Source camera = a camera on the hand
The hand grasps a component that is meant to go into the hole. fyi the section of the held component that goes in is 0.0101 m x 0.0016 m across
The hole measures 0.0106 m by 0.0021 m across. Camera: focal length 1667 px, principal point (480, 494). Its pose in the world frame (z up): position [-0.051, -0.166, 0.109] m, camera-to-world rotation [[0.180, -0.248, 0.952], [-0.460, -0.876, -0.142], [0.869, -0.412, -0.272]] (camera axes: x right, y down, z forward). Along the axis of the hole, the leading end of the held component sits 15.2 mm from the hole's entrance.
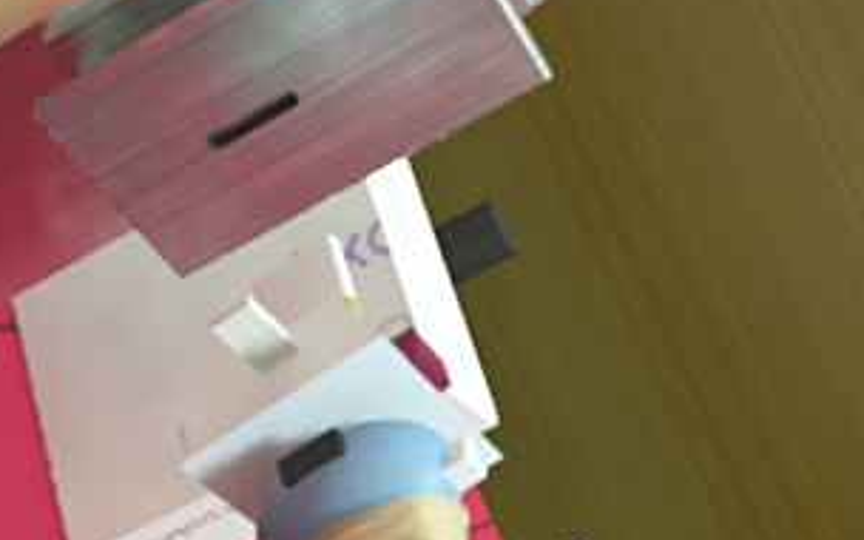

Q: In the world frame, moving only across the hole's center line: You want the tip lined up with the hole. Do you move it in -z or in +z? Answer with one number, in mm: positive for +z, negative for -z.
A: 0.6
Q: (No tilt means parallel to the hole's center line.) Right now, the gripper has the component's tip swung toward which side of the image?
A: Left
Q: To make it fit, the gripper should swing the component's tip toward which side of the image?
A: Right
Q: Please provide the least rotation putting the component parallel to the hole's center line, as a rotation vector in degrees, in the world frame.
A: [3, -4, -6]
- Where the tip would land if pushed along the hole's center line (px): (287, 174)
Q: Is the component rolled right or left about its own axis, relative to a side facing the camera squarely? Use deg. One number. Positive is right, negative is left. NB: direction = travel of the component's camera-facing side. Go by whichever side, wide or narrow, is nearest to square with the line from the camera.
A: -24
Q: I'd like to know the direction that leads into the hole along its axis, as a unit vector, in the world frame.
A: [0.82, 0.57, 0.00]
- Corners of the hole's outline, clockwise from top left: (202, 137), (290, 87), (302, 103), (214, 152)
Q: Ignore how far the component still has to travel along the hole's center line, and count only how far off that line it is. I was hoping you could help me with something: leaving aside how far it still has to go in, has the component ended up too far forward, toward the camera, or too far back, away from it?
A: back
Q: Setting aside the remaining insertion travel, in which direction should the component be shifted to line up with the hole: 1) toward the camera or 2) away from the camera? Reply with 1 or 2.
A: 1
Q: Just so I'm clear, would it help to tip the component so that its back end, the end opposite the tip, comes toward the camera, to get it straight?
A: Yes
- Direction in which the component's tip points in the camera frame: [-0.24, -0.72, 0.64]
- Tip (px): (292, 264)
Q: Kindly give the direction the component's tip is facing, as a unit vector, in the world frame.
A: [0.75, 0.66, -0.09]
